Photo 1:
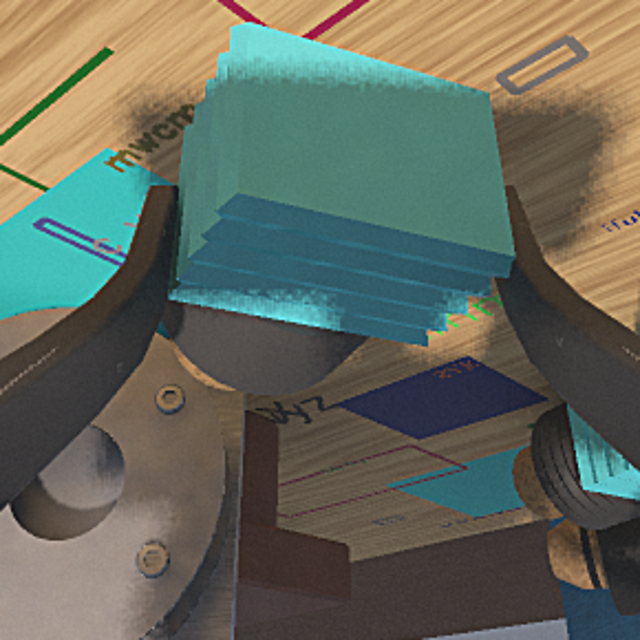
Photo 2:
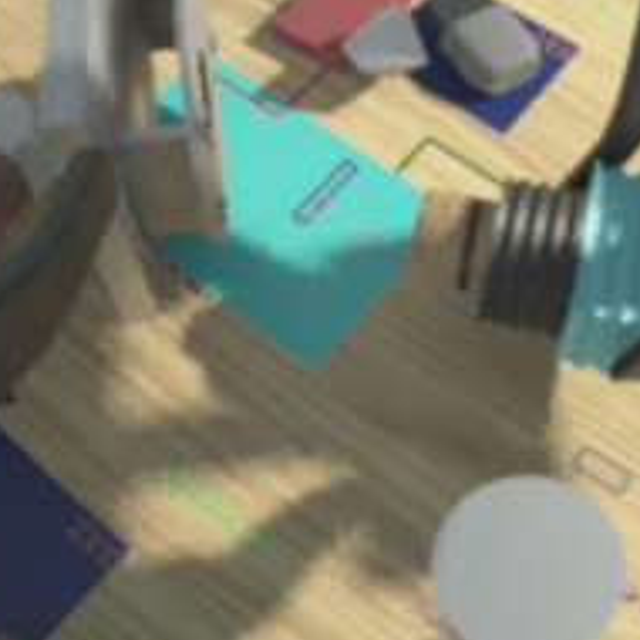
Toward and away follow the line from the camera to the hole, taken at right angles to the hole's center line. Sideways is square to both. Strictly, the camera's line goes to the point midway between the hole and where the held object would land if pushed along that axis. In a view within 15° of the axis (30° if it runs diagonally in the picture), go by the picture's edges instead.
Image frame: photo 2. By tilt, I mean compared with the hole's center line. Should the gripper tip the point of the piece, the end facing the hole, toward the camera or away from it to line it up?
Toward the camera

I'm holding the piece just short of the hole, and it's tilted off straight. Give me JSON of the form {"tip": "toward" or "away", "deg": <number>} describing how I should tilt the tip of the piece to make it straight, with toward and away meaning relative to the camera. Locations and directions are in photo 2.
{"tip": "toward", "deg": 14.2}

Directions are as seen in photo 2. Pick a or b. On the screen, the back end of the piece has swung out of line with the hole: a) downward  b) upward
a

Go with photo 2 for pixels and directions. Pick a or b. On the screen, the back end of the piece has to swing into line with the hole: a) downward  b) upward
b

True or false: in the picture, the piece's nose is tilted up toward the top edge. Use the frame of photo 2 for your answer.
True

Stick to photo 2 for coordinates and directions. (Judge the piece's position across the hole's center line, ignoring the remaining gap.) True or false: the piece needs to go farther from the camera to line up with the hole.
True

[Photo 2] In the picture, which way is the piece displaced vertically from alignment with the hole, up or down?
Down

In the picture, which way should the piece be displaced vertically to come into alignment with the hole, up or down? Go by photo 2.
Up
